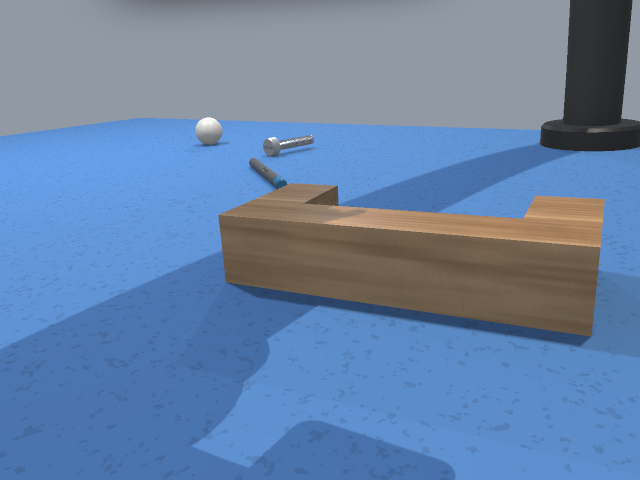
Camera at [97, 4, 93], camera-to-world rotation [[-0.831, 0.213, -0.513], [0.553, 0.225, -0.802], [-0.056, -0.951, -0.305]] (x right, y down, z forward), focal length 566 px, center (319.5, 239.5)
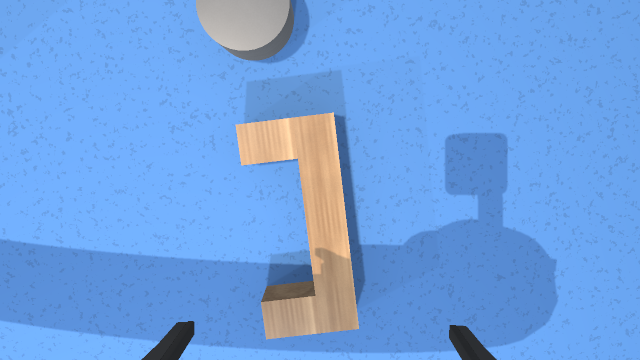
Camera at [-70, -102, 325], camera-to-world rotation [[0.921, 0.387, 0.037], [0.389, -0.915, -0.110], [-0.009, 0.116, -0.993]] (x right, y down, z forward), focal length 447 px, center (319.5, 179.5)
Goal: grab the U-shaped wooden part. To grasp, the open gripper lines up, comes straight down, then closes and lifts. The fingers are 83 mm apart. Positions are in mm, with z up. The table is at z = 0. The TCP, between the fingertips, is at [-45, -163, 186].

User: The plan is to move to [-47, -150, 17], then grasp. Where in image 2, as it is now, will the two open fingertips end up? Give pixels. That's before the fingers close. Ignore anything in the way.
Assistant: [268, 203] and [387, 205]

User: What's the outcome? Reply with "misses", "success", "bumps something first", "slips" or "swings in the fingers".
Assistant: success

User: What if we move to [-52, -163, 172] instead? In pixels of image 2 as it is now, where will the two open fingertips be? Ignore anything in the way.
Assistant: [187, 302] and [419, 305]

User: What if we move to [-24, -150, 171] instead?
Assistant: [273, 301] and [505, 305]
